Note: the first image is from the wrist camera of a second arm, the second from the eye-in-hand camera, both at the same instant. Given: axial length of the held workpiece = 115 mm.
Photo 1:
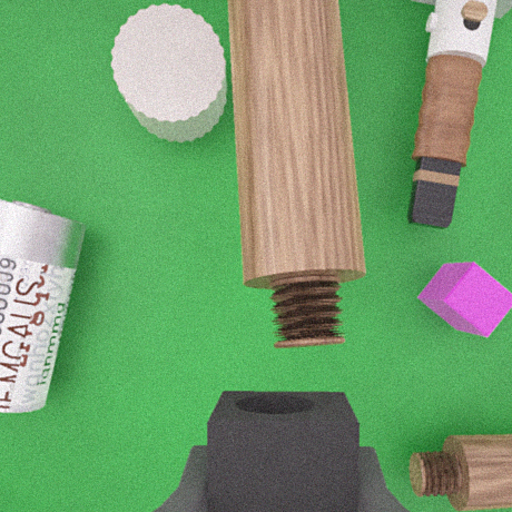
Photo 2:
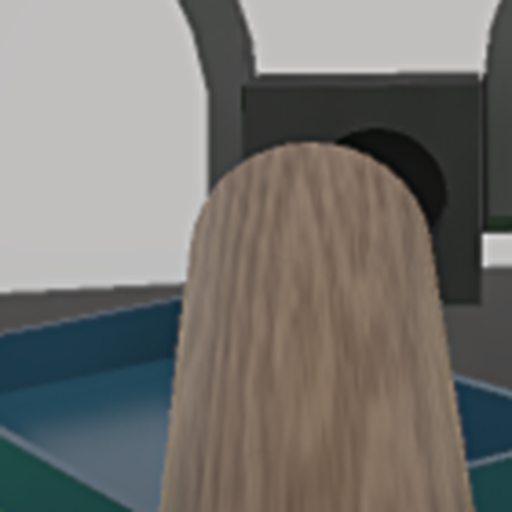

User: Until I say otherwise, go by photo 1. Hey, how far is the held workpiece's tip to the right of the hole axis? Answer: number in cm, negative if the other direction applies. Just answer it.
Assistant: 0.72

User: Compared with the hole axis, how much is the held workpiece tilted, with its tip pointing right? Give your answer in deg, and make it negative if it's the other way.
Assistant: 5

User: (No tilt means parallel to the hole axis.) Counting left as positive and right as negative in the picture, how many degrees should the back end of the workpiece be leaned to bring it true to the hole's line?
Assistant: -5°

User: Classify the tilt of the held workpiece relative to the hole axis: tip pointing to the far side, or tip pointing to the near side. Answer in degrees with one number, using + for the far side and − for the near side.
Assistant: -9
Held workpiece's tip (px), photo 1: [309, 345]
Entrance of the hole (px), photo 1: [275, 403]
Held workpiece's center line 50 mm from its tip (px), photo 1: [291, 117]
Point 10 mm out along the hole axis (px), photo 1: [275, 358]
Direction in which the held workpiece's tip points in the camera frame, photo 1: [0.08, 1.00, -0.04]
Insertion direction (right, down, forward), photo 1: [-0.01, 0.99, 0.13]
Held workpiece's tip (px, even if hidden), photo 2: [309, 220]
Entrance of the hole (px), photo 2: [376, 198]
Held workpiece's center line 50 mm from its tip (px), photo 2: [313, 388]
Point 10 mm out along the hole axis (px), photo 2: [372, 210]
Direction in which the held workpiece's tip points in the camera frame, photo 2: [-0.03, -0.30, 0.95]
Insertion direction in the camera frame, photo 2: [0.06, -0.14, 0.99]
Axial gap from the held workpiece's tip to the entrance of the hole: 1.26 cm
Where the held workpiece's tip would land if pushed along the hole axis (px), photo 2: [317, 205]
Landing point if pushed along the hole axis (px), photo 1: [308, 403]
